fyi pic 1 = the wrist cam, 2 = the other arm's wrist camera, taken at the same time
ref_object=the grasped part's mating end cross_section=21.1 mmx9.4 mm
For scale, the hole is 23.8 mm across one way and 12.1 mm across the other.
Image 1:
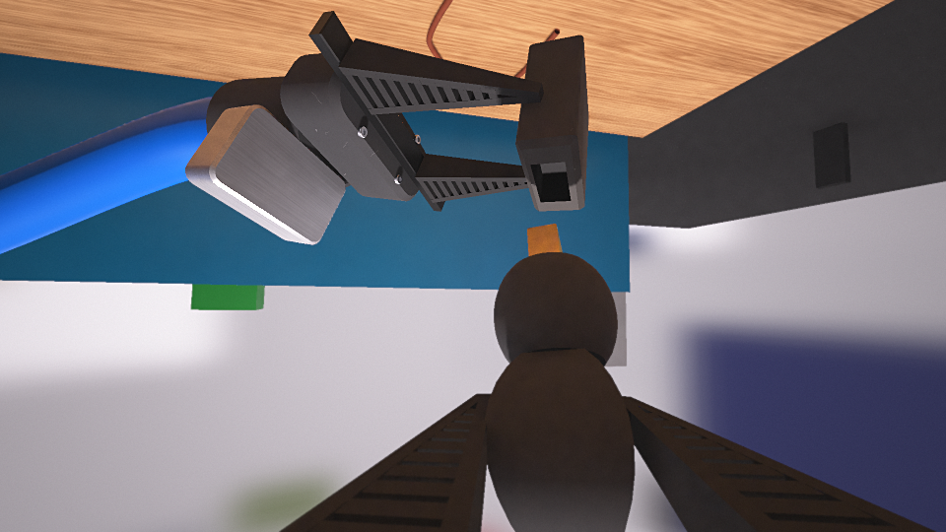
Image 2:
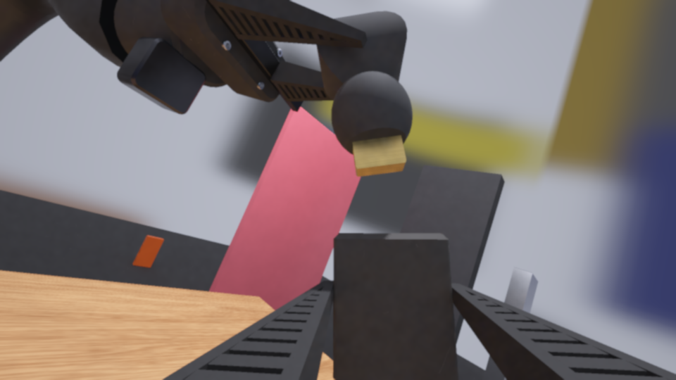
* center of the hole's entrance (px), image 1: (551, 183)
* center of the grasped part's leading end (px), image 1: (546, 243)
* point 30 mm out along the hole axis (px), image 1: (545, 254)
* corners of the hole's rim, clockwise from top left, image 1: (530, 164), (565, 161), (571, 200), (540, 202)
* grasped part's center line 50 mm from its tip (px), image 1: (560, 392)
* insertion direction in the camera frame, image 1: [0.17, -0.90, 0.40]
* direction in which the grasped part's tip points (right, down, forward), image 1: [0.05, -0.83, 0.56]
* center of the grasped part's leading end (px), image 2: (380, 169)
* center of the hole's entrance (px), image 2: (389, 233)
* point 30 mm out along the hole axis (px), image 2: (387, 162)
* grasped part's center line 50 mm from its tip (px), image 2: (364, 78)
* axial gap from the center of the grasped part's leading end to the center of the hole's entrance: 27.1 mm
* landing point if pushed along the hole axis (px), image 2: (382, 233)
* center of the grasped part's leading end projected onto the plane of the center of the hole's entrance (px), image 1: (552, 179)

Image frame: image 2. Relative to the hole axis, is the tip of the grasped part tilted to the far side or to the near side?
near side

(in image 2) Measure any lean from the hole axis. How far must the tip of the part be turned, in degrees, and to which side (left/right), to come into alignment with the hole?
8 degrees, left

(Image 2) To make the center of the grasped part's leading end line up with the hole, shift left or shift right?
right

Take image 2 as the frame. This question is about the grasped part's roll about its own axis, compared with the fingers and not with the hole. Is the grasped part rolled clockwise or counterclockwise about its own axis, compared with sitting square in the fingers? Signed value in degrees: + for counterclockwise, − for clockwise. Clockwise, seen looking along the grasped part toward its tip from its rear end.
+13

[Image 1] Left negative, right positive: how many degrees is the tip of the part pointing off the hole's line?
-8°
